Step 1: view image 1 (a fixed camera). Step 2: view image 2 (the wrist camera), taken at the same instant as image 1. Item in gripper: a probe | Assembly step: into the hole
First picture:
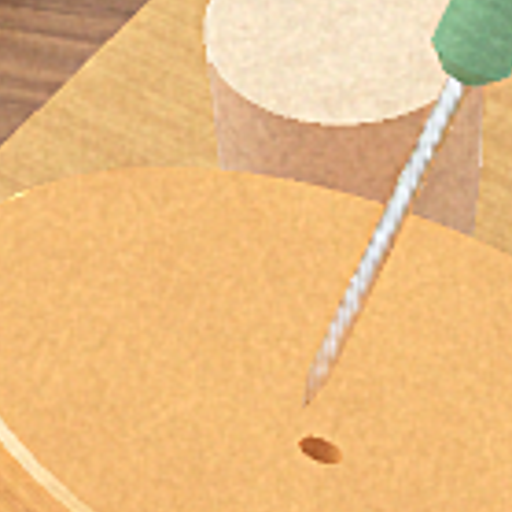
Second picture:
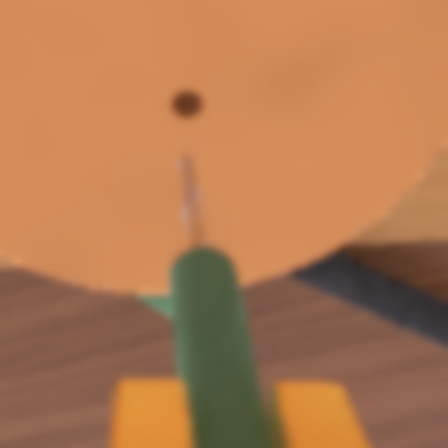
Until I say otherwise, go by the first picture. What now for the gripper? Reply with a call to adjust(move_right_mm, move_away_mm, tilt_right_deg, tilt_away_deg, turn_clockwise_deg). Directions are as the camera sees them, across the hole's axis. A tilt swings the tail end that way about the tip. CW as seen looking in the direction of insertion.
adjust(2.8, 3.5, -4, -7, 0)
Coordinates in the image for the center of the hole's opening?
(321, 450)
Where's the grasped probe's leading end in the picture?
(303, 407)
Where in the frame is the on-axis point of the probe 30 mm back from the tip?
(449, 102)
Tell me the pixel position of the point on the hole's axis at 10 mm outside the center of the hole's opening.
(359, 353)
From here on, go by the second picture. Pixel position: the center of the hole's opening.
(187, 104)
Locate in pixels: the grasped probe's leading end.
(185, 155)
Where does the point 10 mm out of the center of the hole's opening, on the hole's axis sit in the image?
(192, 142)
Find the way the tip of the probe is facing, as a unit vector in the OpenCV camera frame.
[0.00, -0.33, 0.94]
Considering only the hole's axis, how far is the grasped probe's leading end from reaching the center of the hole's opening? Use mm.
5.1 mm
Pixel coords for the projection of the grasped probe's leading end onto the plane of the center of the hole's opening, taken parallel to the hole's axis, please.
(182, 135)
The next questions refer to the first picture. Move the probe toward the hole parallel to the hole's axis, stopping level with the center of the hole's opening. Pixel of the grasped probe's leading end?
(283, 456)
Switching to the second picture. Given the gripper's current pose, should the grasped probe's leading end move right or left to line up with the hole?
right
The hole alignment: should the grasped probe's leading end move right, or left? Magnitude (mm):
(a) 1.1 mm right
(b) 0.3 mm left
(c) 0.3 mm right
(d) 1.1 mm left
a
